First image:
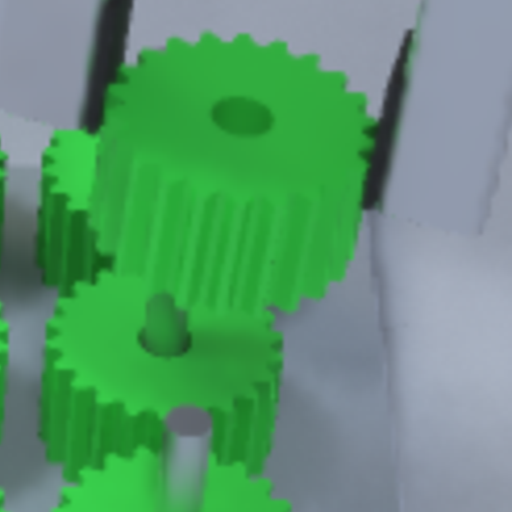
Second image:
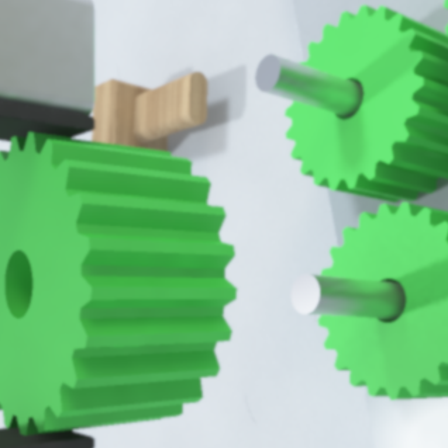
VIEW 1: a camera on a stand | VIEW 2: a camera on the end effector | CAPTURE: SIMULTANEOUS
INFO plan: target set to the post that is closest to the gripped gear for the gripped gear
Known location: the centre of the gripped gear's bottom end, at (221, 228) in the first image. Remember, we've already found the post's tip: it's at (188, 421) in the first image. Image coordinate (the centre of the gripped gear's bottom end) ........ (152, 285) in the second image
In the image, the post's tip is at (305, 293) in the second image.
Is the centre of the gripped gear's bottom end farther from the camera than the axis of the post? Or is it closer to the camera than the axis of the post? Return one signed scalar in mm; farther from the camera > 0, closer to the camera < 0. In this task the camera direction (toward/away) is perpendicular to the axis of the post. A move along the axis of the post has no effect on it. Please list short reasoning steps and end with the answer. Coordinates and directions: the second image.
The second image: leading end at (152, 285), post at (305, 293)
The first image: leading end at (221, 228), post at (188, 421)
Let g be the gap along the axis, d the offset away from the second image's camera, and s the offset downward in the second image
s ≈ 0.5 mm
In the second image it looks 16.5 mm out along the axis: 0.71 g + 0.7 d = 16.5
In the first image it looks 20.8 mm out along the axis: 0.75 g - 0.65 d - 0.15 s = 20.8
Solving: g = 25.7 mm, d = -2.5 mm
Final answer: -2.5

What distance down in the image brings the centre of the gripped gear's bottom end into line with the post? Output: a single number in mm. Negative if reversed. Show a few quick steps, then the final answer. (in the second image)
Leading end at (152, 285), post at (305, 293)
Gap along the axis ≈ 25.7 mm
Pushed straight on, it lands at (319, 298)
Its miss has a component of 3.6 px down in the image
Scale that way ≈ 7.62 px/mm
Offset = 3.6 / 7.62 = 0.5 mm
Final answer: -0.5

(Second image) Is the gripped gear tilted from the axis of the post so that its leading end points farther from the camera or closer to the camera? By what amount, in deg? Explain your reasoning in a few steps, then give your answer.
Leading end at (152, 285)
10 mm back along its center line: (68, 284)
If it were straight, that would be at (68, 279)
The difference has a component of 0.0 px closer to the camera
At about 4.62 px/mm, that's 0.0 / 4.62 = 0.0 mm
Its back end leans asin(0.0 / 10) = 0° that way
Final answer: 0 degrees

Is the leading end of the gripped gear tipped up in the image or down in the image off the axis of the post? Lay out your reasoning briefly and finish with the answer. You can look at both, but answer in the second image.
Leading end at (152, 285)
10 mm back along its center line: (68, 284)
If it were straight, that would be at (68, 279)
The difference has a component of 5.6 px down in the image
At about 9.95 px/mm, that's 5.6 / 9.95 = 0.6 mm
Its back end leans asin(0.6 / 10) = 3° that way, so its leading end points up in the image
Final answer: Up
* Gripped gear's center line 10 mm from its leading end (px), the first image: (234, 155)
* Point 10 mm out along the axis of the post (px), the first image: (196, 352)
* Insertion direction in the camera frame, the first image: [-0.03, 0.76, 0.65]
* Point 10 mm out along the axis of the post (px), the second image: (247, 289)
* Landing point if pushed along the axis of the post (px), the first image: (199, 407)
